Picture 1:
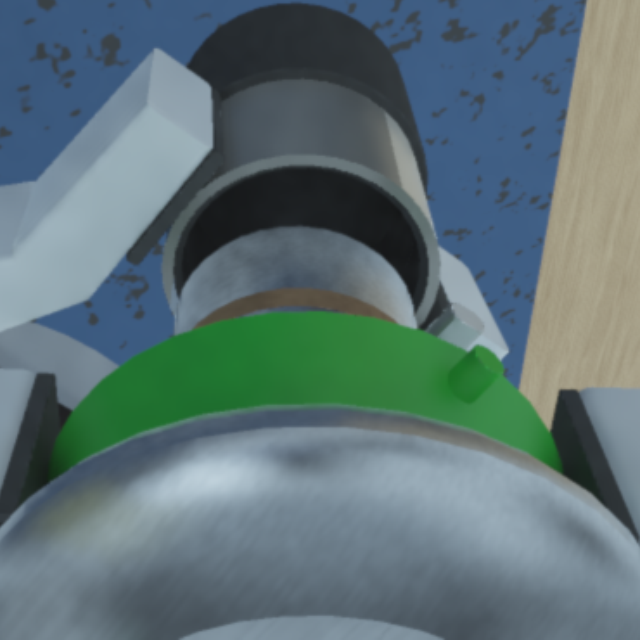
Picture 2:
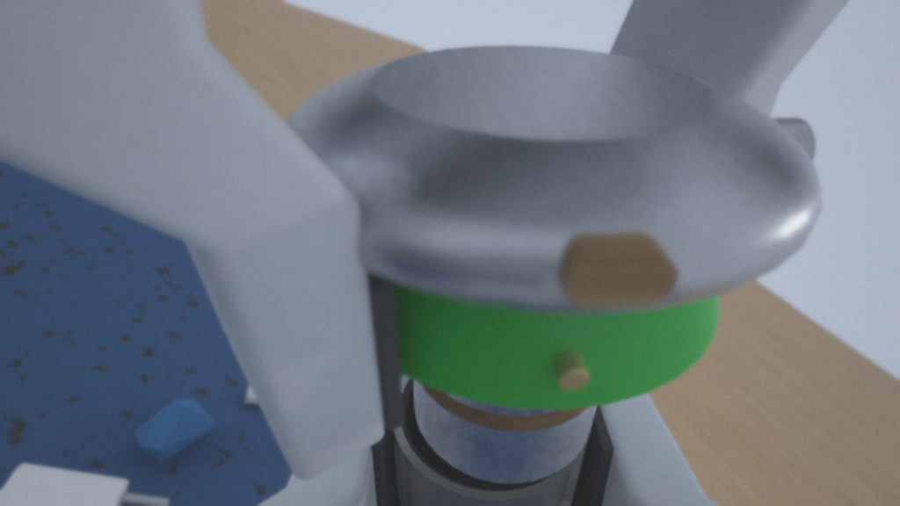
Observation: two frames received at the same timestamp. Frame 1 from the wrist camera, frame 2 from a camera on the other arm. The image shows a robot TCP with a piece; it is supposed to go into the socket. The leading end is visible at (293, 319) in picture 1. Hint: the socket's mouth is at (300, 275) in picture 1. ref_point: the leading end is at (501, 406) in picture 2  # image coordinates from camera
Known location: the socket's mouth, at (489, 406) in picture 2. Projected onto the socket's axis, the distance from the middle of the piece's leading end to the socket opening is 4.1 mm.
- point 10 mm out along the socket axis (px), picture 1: (303, 327)
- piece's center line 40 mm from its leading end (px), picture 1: (305, 610)
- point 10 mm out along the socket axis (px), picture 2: (493, 366)
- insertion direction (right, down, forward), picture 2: [-0.01, 0.83, 0.55]
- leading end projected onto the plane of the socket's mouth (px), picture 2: (499, 422)
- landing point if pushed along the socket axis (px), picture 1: (292, 299)

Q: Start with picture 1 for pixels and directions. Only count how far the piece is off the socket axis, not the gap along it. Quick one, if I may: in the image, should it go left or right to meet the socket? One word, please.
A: right

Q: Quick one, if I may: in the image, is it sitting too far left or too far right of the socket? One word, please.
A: left

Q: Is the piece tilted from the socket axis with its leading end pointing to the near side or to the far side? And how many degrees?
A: 0°

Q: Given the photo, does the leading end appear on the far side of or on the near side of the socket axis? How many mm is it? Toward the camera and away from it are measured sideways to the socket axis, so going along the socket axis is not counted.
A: far side, 4 mm
